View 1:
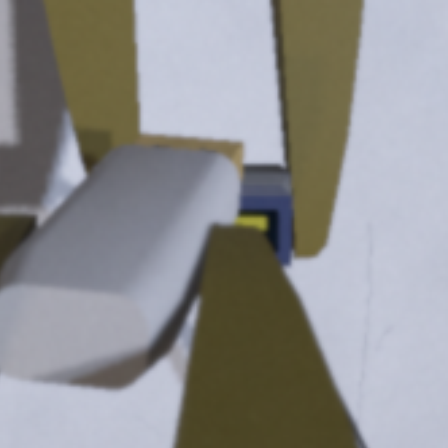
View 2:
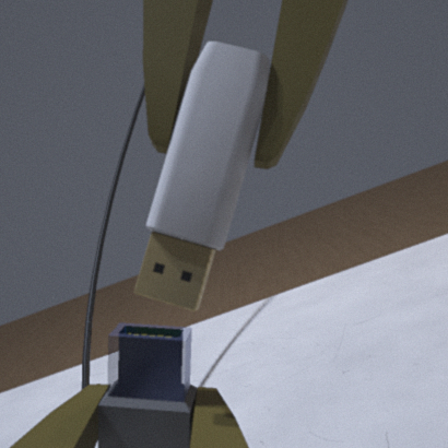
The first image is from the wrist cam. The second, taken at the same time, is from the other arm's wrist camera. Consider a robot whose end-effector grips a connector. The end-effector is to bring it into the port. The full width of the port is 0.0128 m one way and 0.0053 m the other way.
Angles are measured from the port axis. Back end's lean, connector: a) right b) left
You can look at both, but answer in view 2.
a
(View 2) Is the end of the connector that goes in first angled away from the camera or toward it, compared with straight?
toward
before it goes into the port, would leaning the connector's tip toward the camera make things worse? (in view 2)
yes
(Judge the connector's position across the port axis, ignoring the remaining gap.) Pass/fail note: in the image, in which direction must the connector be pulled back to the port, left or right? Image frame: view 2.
Left
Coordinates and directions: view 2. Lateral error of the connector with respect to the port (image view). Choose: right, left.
Right
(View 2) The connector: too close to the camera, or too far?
Too close
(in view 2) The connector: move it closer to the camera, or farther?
Farther
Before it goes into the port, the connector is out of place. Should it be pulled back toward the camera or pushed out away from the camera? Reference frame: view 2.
Pushed out
